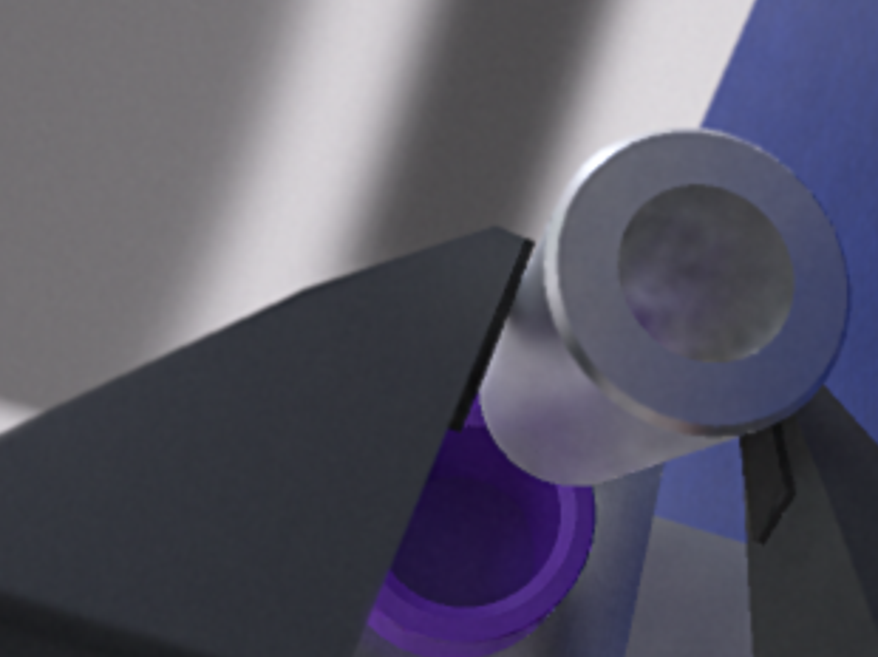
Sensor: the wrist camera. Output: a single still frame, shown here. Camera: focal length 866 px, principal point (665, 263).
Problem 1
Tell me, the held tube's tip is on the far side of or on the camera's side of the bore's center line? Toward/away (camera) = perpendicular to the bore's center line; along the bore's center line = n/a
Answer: Far side

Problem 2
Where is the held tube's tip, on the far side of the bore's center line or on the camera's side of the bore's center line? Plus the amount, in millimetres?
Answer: Far side, 15 mm

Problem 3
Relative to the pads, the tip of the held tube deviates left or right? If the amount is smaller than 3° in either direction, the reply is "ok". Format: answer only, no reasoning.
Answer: ok

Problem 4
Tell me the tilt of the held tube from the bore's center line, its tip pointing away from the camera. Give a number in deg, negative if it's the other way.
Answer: 14

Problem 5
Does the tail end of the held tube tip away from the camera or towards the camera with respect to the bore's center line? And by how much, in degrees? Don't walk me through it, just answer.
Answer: Towards, 14°

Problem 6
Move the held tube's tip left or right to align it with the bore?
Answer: Left

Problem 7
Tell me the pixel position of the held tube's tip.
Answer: (577, 386)

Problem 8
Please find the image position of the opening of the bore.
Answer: (472, 507)

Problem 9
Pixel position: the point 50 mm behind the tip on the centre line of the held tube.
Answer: (687, 289)

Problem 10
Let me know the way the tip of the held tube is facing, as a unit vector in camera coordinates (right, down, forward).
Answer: [-0.29, 0.31, 0.91]

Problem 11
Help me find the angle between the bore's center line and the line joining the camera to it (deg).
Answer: 18°

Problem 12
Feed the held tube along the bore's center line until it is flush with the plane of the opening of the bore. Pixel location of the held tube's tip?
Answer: (551, 440)
